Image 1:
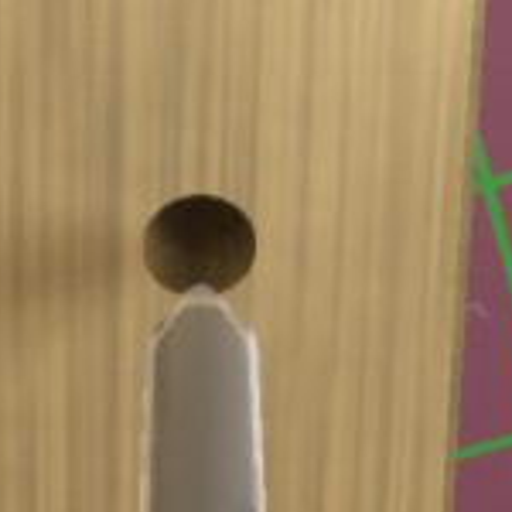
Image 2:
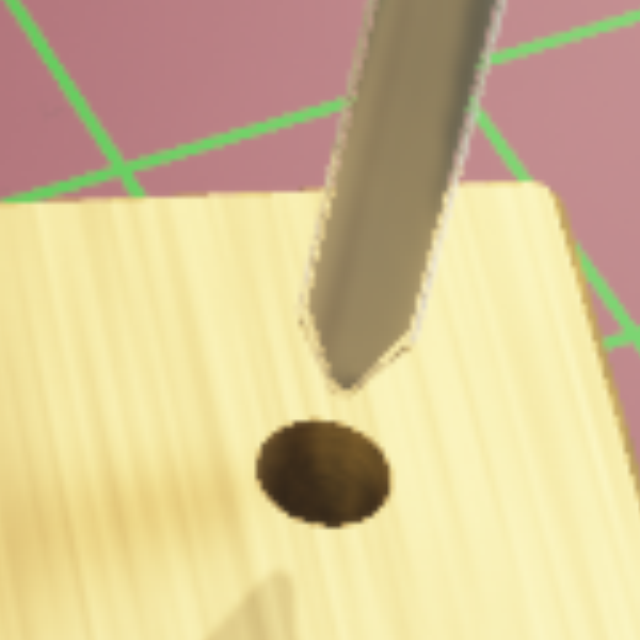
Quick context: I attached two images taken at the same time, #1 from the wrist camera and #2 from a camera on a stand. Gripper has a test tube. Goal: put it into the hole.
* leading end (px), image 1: [201, 295]
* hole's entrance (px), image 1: [199, 246]
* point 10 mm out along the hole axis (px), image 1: [200, 314]
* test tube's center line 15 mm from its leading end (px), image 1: [201, 416]
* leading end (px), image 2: [341, 385]
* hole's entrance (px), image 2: [324, 473]
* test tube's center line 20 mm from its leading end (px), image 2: [389, 192]
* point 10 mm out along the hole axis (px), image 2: [346, 379]
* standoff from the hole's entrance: 0.0085 m
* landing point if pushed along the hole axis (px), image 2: [322, 465]
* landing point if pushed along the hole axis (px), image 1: [200, 238]
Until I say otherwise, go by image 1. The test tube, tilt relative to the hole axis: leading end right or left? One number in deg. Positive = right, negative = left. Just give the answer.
0
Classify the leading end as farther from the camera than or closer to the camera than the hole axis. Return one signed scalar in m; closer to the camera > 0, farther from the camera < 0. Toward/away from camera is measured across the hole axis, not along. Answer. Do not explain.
0.0007
